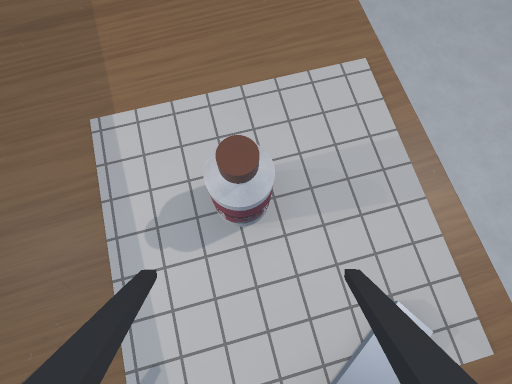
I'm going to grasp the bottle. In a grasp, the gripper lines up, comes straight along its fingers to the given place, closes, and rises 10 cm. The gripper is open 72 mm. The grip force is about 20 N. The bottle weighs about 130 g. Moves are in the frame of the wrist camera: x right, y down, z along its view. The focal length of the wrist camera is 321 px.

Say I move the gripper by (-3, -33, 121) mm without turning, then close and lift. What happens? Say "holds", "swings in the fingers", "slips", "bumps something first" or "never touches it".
holds
